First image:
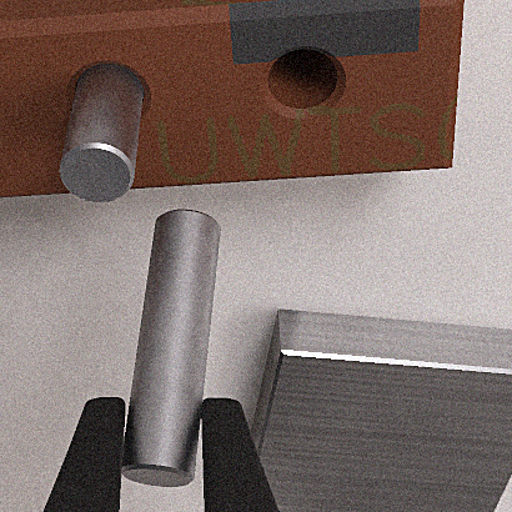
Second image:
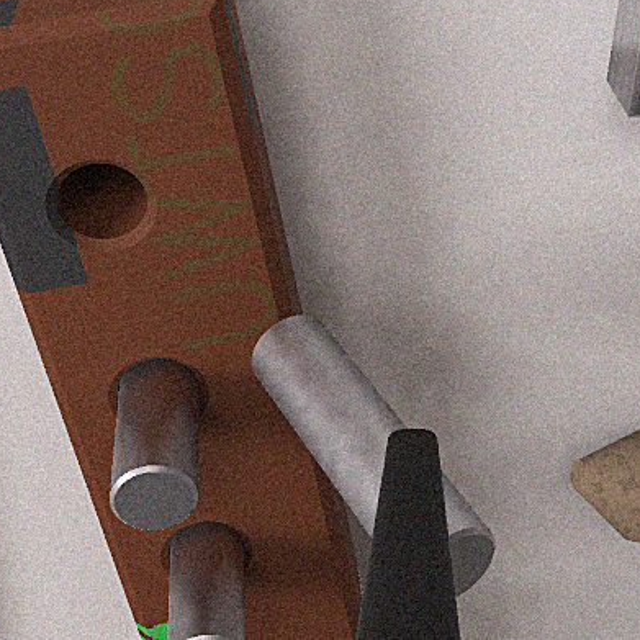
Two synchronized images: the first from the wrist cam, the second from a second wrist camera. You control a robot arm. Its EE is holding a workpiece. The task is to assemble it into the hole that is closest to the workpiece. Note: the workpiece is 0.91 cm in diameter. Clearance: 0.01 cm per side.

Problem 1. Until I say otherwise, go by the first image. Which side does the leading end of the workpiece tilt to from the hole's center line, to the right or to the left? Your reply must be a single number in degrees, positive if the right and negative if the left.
7
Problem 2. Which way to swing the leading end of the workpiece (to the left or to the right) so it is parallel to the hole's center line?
left
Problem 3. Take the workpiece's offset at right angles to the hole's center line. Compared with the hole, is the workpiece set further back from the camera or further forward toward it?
Further back
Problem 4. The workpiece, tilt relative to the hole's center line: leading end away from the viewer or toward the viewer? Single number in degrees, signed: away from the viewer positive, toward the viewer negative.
-22
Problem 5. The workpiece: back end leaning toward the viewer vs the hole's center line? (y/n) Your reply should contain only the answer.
no
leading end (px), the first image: (188, 223)
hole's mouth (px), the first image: (303, 83)
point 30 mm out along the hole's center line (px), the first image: (322, 228)
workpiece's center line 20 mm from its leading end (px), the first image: (171, 361)
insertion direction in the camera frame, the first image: [0.00, -0.60, 0.80]
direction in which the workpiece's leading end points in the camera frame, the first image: [0.10, -0.86, 0.50]
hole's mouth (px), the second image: (101, 206)
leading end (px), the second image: (287, 347)
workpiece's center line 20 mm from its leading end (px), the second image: (377, 465)
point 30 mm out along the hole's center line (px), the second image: (78, 383)
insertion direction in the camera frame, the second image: [-0.17, -0.50, 0.85]
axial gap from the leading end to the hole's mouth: 8 mm
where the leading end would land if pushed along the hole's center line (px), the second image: (284, 305)
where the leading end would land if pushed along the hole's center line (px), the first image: (189, 188)
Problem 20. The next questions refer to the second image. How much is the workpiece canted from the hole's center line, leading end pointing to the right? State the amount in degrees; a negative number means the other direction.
-23
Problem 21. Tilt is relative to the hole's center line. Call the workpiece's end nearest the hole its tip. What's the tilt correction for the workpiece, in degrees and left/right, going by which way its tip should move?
23° right
